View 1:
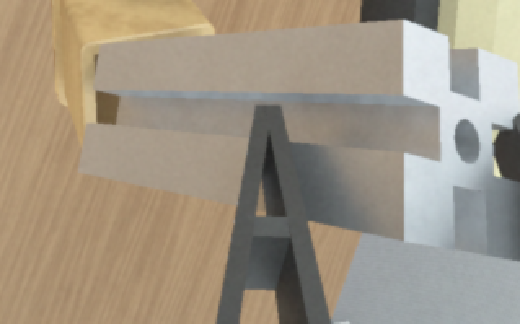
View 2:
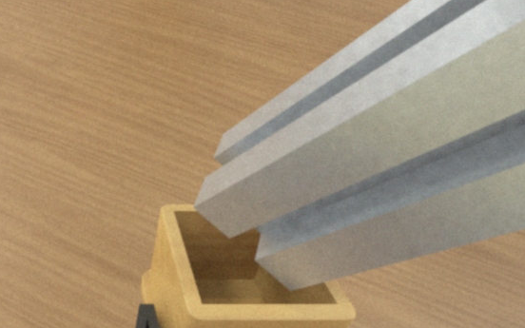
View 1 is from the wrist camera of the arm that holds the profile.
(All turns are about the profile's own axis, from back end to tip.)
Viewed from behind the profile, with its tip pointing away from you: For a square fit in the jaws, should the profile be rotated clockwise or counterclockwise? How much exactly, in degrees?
counterclockwise, 9°
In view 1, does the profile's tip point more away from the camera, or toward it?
away
